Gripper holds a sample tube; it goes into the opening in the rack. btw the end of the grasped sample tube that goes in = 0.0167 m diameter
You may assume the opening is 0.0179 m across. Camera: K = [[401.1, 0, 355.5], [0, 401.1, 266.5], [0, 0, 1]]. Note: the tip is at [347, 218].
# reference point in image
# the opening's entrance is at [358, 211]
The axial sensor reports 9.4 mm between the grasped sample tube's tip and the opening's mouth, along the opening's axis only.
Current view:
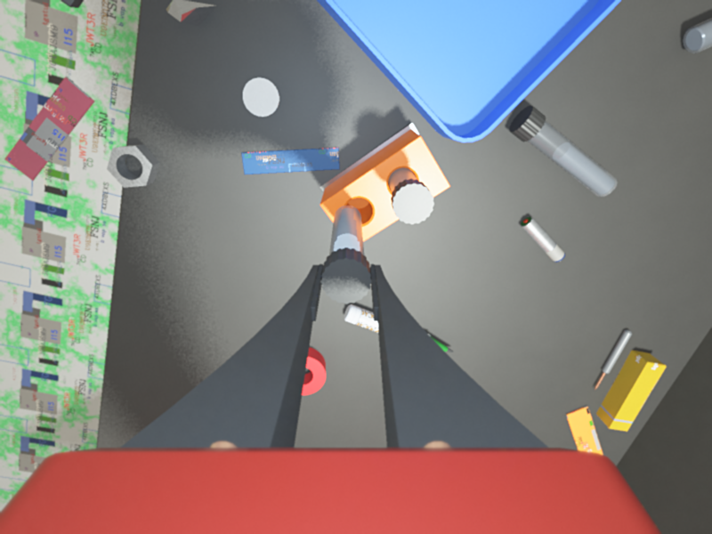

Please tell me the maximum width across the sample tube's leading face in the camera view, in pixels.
25

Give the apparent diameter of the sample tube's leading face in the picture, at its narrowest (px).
23

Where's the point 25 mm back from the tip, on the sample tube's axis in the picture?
[347, 231]

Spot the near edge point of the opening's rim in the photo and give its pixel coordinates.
[359, 197]

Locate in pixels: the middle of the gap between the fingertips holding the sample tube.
[346, 269]

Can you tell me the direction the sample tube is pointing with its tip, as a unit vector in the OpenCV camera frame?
[-0.01, -0.41, 0.91]

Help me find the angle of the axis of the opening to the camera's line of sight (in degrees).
16

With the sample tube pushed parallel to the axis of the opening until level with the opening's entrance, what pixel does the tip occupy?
[347, 213]

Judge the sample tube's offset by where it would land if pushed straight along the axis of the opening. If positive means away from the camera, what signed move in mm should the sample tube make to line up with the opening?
-1.4 mm
